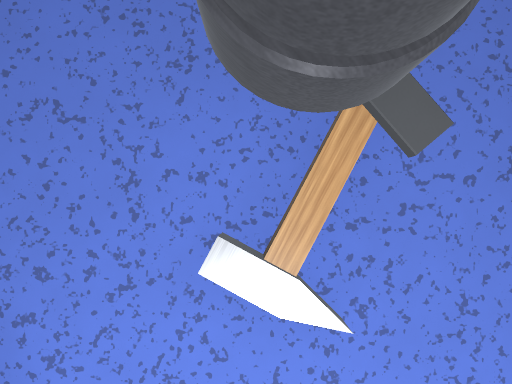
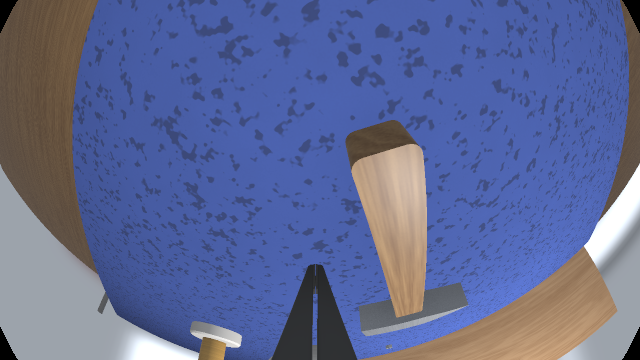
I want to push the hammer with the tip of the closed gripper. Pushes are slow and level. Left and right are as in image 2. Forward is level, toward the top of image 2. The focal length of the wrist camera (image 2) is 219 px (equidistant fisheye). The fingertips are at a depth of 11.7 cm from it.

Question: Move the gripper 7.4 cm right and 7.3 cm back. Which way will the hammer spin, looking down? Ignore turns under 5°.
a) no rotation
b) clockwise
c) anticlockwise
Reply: b

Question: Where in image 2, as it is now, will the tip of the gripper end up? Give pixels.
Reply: [402, 303]
